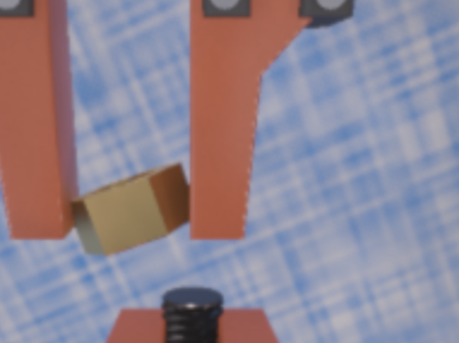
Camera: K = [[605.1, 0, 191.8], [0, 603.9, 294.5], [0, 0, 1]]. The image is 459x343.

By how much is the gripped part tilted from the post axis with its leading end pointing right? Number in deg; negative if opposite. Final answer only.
19
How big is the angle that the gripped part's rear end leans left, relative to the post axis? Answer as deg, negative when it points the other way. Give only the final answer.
19
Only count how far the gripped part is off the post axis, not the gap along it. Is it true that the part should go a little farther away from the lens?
No
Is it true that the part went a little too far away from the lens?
Yes
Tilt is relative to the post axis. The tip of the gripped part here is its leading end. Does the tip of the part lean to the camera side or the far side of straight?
It leans to the camera side, by 3°.
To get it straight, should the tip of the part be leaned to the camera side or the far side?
Lean it 3° to the far side.
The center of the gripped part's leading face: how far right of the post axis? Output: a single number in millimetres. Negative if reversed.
-9.1
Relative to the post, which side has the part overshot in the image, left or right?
Left
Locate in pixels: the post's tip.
[192, 295]
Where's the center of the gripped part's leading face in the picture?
[142, 235]
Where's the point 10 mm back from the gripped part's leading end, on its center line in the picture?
[122, 183]
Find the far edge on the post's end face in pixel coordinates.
[191, 285]
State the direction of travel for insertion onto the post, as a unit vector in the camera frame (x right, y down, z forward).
[0.00, 0.95, 0.31]
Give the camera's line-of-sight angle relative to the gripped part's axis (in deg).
81
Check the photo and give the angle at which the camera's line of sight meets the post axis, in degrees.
72
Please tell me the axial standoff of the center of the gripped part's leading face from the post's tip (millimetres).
10.8
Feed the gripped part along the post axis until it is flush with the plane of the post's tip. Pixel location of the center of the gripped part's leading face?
[143, 291]
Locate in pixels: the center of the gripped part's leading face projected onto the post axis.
[192, 238]
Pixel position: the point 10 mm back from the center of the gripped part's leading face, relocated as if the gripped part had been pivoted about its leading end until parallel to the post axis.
[140, 180]
